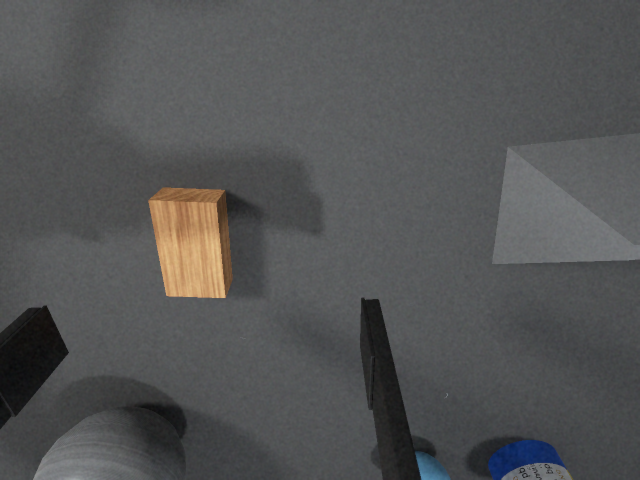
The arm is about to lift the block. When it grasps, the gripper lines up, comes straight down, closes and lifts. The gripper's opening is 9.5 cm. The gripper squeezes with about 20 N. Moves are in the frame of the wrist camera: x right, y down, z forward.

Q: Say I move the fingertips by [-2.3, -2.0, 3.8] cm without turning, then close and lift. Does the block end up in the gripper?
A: No

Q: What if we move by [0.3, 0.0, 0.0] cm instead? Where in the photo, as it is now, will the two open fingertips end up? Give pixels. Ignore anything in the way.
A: [67, 329] and [369, 322]

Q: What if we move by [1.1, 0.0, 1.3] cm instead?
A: [116, 320] and [387, 313]

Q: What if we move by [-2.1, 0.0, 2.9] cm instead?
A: [58, 311] and [298, 305]

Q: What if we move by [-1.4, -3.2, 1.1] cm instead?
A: [41, 228] and [316, 220]

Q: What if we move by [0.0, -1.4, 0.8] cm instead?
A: [76, 283] and [357, 275]

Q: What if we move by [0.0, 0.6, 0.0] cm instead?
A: [58, 348] and [360, 342]
